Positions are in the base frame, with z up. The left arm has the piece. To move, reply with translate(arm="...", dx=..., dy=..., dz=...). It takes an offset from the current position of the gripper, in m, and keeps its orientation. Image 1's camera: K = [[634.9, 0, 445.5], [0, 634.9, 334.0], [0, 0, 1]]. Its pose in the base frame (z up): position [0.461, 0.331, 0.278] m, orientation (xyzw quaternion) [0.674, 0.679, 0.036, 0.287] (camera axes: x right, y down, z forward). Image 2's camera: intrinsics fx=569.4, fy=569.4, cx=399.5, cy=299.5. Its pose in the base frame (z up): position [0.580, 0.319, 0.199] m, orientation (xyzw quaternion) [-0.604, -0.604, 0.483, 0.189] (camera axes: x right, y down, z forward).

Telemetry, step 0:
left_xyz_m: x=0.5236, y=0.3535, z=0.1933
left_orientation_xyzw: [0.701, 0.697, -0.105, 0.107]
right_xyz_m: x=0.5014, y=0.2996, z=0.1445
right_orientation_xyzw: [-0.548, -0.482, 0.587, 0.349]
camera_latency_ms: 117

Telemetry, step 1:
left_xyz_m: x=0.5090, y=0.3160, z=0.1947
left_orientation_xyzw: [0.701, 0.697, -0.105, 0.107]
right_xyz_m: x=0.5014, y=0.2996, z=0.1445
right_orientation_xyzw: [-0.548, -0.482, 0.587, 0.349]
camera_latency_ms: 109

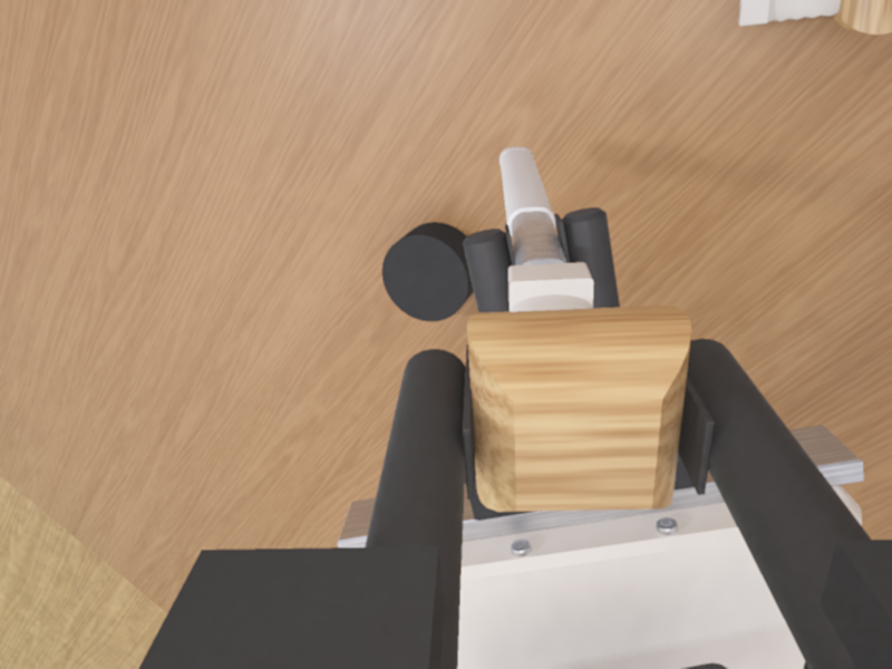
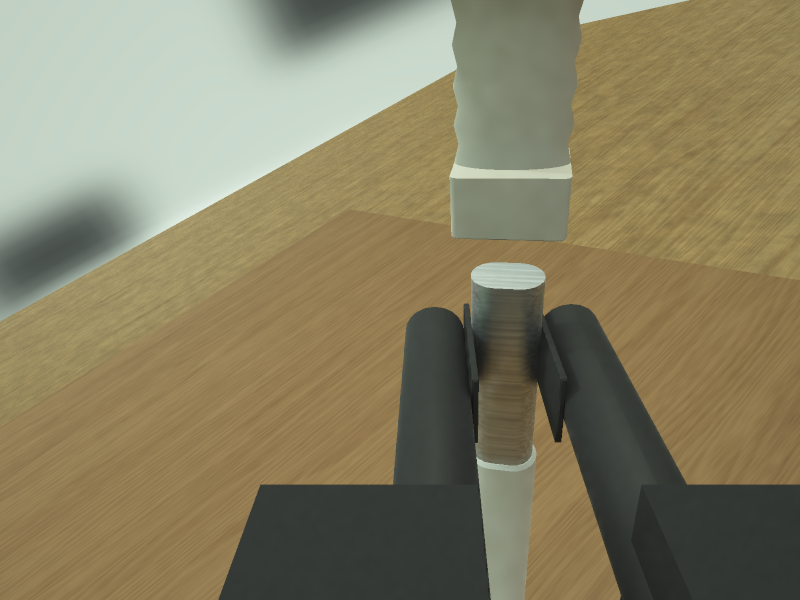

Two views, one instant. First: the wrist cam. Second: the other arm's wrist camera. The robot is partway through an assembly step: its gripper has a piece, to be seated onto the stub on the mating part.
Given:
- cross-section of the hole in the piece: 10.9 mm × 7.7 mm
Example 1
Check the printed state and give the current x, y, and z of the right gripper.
x=0.5014, y=0.2996, z=0.1445
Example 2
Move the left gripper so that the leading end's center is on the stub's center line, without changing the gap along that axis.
translate(arm="left", dx=0.0001, dy=0.0000, dz=0.0000)
